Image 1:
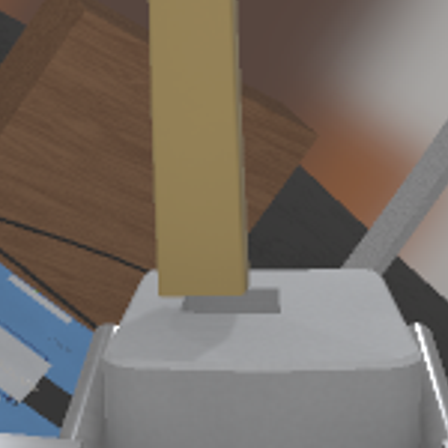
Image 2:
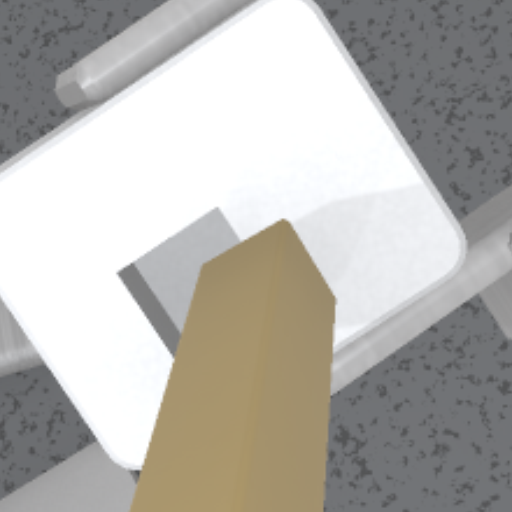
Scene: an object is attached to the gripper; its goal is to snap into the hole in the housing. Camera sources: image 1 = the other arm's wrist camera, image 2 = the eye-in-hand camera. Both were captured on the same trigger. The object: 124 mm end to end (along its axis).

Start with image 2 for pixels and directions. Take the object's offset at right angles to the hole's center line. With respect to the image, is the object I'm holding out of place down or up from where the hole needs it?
up
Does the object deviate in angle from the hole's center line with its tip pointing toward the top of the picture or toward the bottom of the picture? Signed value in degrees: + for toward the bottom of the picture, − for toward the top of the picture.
-6
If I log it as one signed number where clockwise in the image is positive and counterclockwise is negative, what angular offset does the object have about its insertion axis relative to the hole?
2°
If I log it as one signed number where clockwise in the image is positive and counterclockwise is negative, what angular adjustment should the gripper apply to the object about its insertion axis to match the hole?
-2°
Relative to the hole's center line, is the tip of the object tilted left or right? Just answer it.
Right
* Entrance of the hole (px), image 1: [231, 300]
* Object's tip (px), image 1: [205, 290]
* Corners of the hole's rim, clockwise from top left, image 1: [187, 287], [278, 288], [280, 313], [179, 312]
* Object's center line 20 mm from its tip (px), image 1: [198, 127]
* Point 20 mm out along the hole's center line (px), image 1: [231, 147]
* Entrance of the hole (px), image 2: [200, 289]
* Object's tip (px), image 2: [268, 284]
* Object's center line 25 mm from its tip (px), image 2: [255, 358]
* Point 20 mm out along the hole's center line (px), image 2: [201, 323]
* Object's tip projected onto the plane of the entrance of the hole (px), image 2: [267, 280]
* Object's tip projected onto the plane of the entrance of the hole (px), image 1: [205, 313]
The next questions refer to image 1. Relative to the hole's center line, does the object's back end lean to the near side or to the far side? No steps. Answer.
Far side
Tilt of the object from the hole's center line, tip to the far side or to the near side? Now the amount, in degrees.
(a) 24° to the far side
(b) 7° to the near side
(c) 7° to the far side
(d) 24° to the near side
b
